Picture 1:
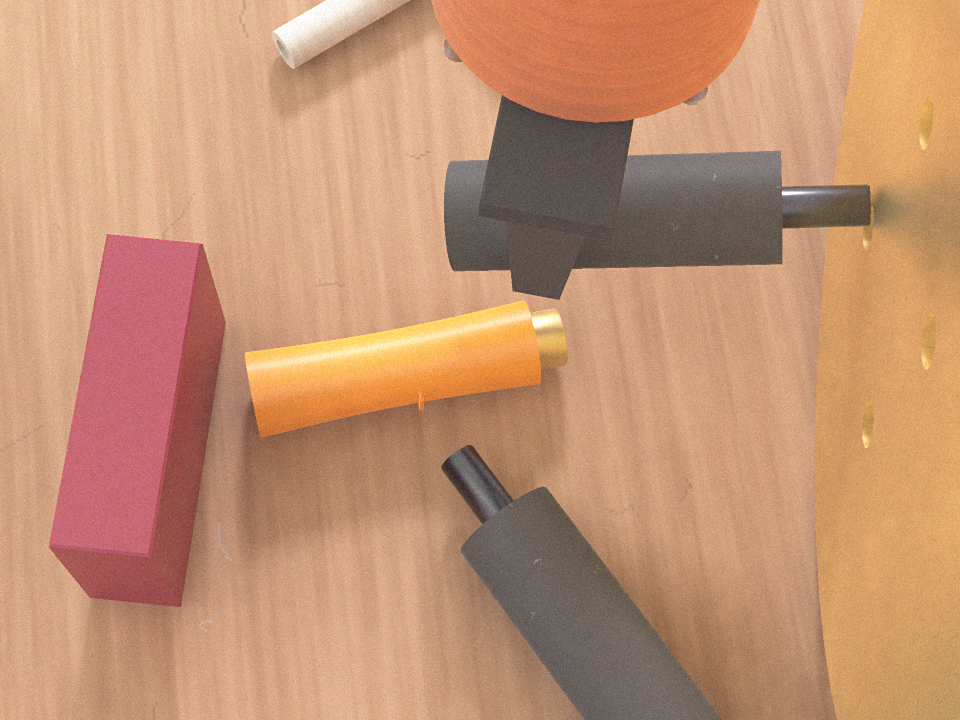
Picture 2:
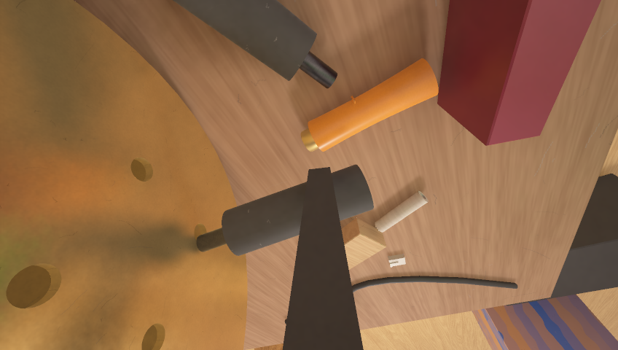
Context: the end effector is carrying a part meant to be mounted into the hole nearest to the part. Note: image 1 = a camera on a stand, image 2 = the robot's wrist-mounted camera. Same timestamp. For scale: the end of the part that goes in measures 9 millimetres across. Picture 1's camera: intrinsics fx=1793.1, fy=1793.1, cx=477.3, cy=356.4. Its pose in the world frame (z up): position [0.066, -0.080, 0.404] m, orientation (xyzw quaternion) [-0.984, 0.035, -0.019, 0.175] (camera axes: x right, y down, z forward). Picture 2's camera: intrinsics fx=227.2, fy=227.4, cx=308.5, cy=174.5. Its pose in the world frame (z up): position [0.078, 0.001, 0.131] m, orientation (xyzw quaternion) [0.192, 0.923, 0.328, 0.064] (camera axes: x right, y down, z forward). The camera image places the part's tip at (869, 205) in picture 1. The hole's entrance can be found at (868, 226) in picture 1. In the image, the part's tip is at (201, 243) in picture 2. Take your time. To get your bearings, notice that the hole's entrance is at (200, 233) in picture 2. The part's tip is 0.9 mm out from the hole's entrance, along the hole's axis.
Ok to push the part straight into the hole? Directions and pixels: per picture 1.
No. Swing the part's back end 6° up in the image and 8° closer to the camera, pivoting on its tip. Shift the part 4.5 mm down in the image and 3.5 mm farther from the camera. Then slide it straight in.

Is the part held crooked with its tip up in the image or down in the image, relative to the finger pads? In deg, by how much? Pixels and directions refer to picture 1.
up, 8°
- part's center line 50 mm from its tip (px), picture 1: (633, 211)
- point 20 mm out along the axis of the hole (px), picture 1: (775, 219)
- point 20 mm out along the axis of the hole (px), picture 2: (235, 226)
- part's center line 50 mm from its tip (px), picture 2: (291, 212)
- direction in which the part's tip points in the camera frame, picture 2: [-0.94, 0.34, 0.03]
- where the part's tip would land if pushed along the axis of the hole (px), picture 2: (199, 244)
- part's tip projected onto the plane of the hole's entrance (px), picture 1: (873, 205)

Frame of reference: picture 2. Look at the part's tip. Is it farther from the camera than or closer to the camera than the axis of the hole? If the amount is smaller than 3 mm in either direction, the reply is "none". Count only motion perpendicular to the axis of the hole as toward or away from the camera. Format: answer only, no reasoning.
none

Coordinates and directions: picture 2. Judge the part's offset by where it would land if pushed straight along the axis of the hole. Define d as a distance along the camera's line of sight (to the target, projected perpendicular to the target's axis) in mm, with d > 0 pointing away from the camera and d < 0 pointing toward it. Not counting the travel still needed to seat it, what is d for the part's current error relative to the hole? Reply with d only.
-1.4

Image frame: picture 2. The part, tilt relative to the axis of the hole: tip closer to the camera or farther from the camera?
closer
